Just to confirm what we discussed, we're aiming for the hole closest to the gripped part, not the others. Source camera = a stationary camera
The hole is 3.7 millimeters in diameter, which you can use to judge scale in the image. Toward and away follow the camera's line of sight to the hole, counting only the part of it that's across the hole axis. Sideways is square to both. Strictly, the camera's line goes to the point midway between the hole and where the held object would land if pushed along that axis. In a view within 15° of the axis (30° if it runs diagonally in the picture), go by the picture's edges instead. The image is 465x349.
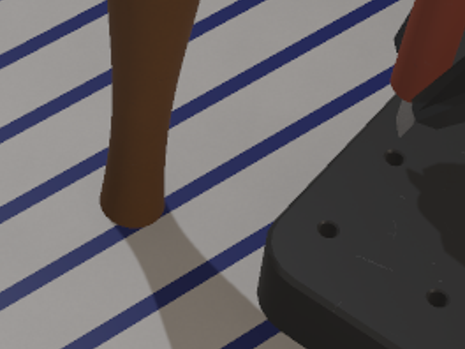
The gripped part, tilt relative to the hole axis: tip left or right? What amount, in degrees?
3 degrees left
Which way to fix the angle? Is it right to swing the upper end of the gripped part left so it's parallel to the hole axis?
Yes
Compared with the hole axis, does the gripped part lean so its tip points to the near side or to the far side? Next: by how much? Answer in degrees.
3 degrees to the far side
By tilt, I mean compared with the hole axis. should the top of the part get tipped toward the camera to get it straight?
no
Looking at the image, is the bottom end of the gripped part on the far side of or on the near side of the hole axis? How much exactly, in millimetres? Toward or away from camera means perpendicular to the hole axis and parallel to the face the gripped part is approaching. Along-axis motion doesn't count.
0 mm
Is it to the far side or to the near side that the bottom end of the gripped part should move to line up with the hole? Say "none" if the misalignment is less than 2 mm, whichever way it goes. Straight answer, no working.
none
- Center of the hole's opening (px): x=394, y=157
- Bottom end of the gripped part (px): x=399, y=136
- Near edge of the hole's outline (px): x=393, y=164
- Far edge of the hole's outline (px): x=396, y=151
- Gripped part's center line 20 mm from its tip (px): x=420, y=74
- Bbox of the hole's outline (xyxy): [385, 150, 404, 164]
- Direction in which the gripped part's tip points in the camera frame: [0.00, 0.70, 0.72]
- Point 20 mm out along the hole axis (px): x=410, y=91
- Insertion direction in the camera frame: [0.03, 0.75, 0.66]
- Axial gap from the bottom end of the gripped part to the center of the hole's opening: 7 mm
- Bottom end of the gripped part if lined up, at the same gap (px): x=399, y=136
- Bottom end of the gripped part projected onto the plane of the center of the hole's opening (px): x=394, y=157
